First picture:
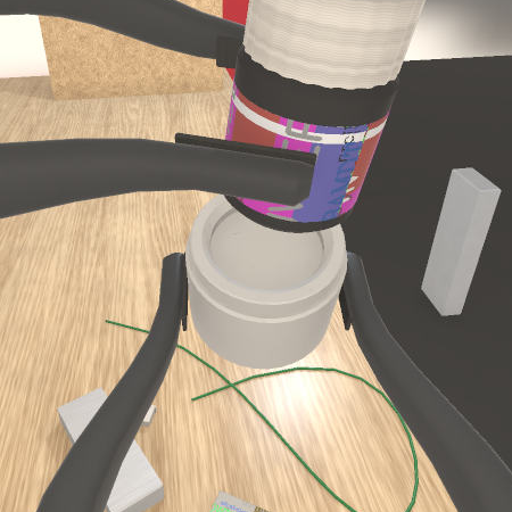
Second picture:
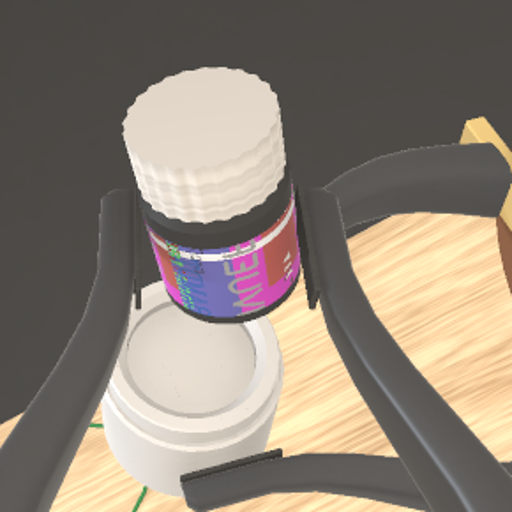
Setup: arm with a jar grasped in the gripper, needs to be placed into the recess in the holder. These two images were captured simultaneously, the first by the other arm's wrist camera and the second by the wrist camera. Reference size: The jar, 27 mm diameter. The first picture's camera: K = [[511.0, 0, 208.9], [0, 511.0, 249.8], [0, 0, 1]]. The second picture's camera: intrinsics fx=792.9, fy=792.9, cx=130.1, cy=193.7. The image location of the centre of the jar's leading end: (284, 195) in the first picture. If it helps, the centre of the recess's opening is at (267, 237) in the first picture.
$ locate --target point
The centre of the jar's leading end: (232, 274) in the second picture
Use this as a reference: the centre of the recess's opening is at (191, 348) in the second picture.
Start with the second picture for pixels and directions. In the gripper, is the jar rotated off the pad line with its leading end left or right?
Right

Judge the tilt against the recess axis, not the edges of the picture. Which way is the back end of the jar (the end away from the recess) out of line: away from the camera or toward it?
Away from the camera

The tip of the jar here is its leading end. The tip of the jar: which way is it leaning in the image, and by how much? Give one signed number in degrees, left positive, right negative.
-12.3°

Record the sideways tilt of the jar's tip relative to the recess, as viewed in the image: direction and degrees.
Right, 12.3°

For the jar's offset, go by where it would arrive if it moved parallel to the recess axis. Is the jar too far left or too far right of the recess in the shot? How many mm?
Right, 6.6 mm

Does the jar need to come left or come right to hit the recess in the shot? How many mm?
Left, 6.6 mm

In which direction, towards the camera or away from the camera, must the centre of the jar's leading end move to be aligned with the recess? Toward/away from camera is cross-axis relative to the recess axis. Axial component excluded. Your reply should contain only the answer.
Towards

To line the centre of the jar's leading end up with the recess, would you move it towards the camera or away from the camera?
Towards
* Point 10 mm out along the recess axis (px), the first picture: (270, 210)
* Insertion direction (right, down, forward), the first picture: [0.02, 0.60, 0.80]
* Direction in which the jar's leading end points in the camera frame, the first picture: [-0.10, 0.73, 0.67]
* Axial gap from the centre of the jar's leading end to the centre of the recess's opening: 23.2 mm
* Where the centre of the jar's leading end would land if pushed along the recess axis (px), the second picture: (223, 335)
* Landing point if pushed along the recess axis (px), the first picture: (275, 262)

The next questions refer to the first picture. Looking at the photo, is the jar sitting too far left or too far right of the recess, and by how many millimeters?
Too far right, 2.7 mm
